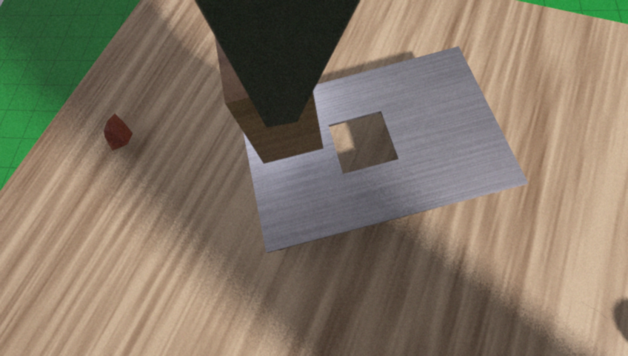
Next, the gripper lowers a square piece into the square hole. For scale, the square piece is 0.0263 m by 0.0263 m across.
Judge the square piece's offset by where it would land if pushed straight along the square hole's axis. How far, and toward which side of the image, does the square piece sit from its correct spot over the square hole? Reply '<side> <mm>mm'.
left 33.4mm
